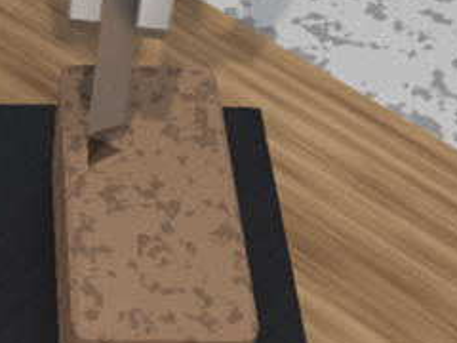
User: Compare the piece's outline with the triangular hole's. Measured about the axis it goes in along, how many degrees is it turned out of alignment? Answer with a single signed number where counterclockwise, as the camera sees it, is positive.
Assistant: -8 degrees

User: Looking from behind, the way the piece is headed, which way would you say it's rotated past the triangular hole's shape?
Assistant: Clockwise.

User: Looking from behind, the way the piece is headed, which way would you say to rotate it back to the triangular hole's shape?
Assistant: Counterclockwise.

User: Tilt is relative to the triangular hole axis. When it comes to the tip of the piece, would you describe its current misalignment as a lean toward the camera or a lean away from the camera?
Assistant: Away

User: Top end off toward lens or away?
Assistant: toward

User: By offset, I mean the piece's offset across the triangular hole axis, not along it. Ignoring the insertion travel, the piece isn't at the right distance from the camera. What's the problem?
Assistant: It's too far from the camera.

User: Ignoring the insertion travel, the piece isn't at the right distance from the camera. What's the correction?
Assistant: Bring it closer to the camera.
